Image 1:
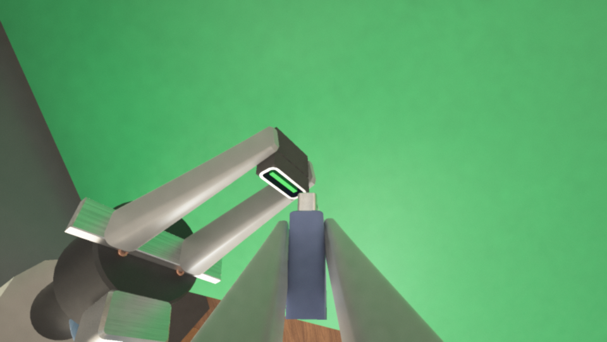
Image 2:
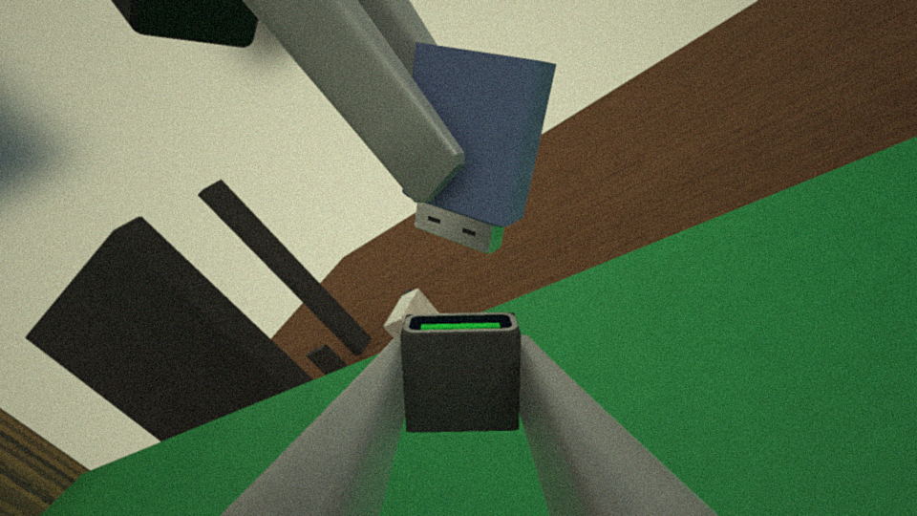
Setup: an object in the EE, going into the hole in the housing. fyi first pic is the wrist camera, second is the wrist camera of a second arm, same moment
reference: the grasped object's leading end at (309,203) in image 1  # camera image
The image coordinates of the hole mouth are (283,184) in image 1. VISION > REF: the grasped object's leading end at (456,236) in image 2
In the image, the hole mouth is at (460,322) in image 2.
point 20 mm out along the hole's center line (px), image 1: (282,225)
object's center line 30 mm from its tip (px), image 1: (308,289)
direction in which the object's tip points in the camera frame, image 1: [0.02, -0.89, 0.46]
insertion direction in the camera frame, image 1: [-0.02, -0.76, 0.65]
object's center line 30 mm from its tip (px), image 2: (477,99)
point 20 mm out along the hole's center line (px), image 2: (458,228)
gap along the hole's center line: 15.5 mm
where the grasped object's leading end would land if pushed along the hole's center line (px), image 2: (457,299)
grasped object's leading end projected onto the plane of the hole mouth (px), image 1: (307,171)
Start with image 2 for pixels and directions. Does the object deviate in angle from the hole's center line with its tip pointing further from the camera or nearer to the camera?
further
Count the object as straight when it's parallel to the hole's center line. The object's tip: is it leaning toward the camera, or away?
away
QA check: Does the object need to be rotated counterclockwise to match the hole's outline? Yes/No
Yes
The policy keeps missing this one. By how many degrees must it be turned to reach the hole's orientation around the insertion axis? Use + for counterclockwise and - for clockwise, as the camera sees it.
31°
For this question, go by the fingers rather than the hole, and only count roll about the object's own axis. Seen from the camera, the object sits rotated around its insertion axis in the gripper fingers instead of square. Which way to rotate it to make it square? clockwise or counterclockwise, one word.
clockwise
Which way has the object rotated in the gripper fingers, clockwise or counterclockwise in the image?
Counterclockwise
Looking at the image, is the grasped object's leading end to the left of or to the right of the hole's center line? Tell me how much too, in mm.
left, 0.4 mm
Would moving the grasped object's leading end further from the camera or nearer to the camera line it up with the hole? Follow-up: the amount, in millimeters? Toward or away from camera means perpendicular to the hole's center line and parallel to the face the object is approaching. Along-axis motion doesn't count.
nearer, 13.2 mm
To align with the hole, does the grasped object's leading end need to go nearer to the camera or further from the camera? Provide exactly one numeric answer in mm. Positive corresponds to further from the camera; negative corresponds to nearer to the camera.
-13.2
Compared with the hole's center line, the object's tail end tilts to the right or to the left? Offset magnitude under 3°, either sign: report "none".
right
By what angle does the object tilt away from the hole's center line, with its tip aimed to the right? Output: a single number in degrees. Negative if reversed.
-9
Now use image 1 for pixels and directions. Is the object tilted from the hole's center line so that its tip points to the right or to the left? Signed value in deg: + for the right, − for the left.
+2
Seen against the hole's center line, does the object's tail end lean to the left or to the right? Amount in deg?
left, 2°
